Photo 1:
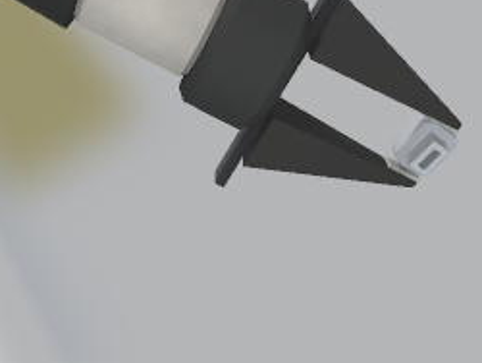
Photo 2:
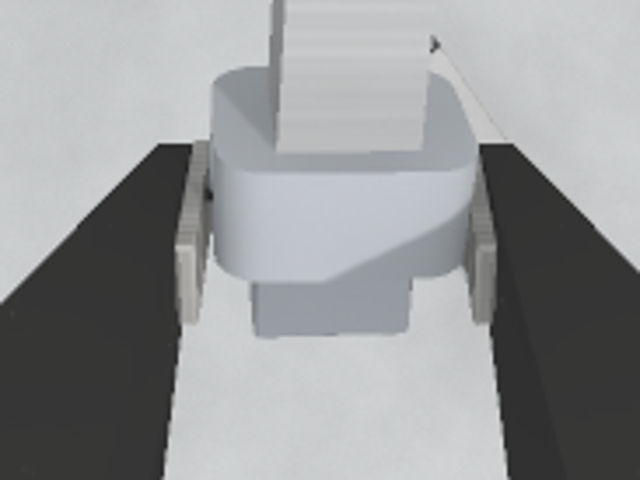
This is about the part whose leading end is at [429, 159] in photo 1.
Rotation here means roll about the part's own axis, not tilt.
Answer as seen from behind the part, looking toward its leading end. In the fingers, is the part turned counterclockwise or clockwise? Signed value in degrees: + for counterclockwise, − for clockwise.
6.9
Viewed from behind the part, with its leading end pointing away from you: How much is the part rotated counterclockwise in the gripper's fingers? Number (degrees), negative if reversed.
6.9
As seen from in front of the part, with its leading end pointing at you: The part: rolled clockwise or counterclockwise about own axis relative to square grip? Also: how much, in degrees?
6.9 degrees clockwise
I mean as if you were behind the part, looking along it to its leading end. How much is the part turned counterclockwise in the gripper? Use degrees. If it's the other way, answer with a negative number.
6.9
